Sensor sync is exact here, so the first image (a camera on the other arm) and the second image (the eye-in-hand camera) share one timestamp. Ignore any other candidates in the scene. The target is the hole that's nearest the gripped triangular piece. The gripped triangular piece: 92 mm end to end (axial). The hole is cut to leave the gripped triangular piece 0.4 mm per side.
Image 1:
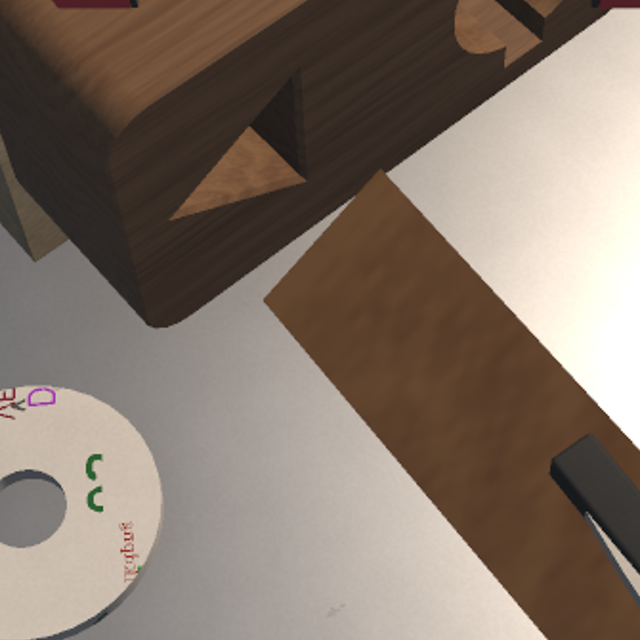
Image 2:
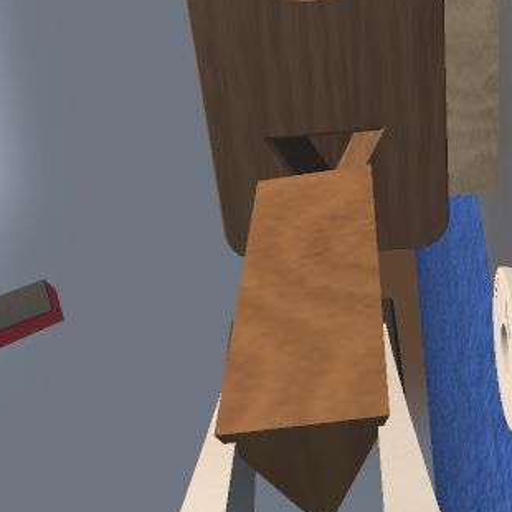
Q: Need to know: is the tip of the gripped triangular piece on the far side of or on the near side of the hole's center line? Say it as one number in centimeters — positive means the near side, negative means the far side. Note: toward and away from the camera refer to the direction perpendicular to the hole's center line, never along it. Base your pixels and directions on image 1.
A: 0.2
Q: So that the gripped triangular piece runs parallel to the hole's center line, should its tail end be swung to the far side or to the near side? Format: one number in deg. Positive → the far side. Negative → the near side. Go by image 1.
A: 1.0
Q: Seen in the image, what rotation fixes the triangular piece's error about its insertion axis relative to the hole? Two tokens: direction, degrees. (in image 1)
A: clockwise 4.2
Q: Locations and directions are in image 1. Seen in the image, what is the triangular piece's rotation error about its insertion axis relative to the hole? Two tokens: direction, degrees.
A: anticlockwise 4.2
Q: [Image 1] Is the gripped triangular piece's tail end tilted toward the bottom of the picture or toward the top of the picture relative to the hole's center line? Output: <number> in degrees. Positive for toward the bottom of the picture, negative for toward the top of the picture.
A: 3.2
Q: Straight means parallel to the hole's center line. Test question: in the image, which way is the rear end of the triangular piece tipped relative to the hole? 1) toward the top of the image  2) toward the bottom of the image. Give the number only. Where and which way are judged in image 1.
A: 2
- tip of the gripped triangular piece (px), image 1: [344, 242]
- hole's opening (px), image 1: [259, 157]
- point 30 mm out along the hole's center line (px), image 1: [378, 275]
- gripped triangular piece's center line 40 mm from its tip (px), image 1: [505, 423]
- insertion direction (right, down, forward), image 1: [-0.65, -0.66, 0.37]
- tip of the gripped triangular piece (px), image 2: [319, 202]
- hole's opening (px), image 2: [326, 165]
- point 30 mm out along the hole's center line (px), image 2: [324, 211]
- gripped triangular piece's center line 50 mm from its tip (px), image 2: [315, 315]
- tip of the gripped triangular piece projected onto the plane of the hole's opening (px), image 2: [321, 168]
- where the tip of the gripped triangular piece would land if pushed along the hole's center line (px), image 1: [256, 154]
